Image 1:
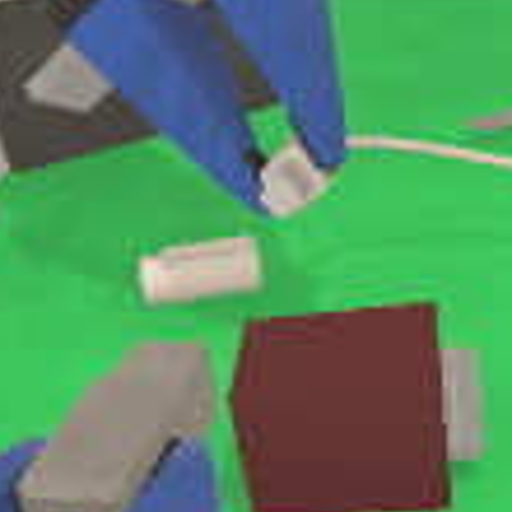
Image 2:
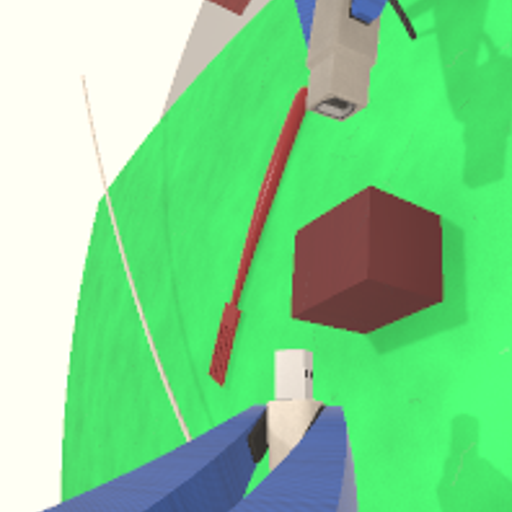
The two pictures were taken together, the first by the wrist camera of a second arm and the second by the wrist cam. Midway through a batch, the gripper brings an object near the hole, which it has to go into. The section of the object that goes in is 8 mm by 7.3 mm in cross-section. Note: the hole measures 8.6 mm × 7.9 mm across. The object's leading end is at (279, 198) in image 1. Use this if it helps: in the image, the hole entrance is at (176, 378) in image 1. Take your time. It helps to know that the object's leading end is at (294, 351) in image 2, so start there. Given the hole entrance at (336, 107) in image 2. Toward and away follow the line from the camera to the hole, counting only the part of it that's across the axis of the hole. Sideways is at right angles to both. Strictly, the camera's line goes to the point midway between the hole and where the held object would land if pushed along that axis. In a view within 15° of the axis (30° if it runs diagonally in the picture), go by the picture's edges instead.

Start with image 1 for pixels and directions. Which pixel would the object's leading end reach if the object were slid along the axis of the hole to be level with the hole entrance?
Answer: (184, 334)
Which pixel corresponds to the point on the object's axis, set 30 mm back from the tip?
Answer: (308, 160)
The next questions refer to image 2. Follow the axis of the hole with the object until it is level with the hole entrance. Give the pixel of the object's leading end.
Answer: (308, 103)
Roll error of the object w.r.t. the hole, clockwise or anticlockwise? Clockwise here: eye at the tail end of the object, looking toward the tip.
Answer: clockwise
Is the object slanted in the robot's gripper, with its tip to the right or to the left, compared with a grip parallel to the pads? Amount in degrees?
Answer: left, 2 deg
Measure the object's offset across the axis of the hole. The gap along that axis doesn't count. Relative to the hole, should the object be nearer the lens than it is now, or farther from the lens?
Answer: Farther
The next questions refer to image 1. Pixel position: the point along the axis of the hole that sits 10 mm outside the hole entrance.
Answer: (194, 350)
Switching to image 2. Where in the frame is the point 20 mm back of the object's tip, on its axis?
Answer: (296, 434)
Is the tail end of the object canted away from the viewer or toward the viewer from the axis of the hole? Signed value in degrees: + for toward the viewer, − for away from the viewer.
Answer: 0
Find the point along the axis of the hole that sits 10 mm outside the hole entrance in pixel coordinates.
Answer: (333, 139)
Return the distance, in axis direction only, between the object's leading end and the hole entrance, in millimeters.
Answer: 67.2 mm
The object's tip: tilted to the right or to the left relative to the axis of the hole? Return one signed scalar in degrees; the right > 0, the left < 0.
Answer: 0
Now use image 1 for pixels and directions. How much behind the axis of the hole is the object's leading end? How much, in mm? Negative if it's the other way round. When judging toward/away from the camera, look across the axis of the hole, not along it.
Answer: -7.5
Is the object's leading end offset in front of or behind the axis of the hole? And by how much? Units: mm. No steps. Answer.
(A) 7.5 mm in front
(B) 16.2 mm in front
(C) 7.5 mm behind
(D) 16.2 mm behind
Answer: A
